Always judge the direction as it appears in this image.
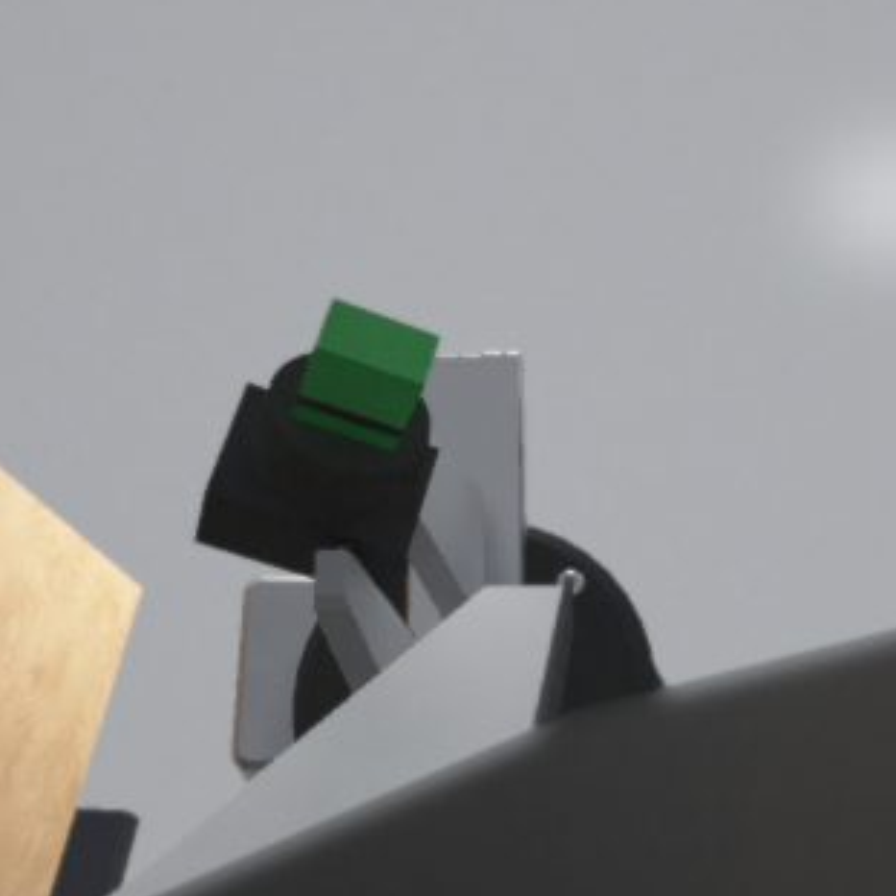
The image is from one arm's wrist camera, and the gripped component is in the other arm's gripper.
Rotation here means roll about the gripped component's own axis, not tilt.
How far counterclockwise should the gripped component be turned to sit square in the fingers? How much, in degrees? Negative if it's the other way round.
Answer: 15
